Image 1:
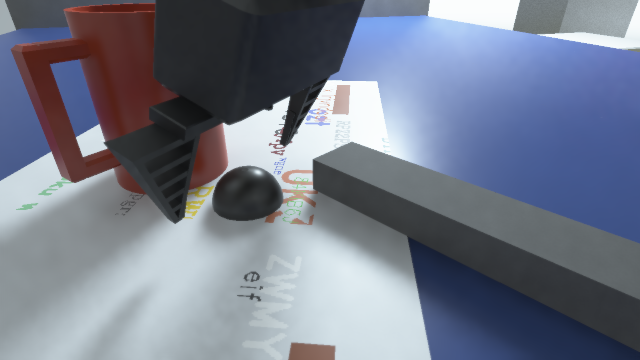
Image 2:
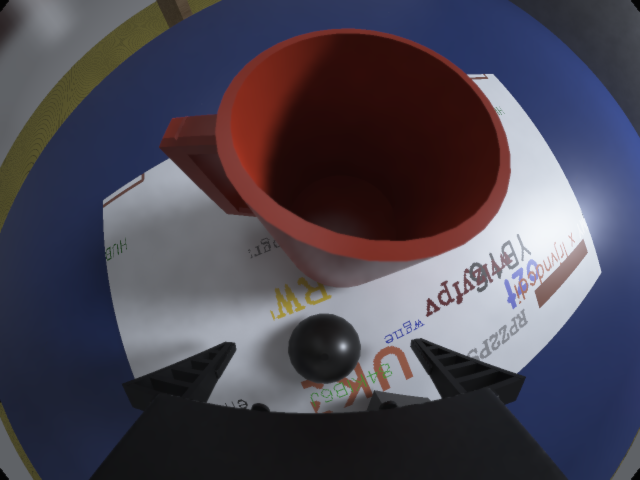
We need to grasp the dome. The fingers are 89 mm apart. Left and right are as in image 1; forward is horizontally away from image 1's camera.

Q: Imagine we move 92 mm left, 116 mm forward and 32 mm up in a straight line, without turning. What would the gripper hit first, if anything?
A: The mug
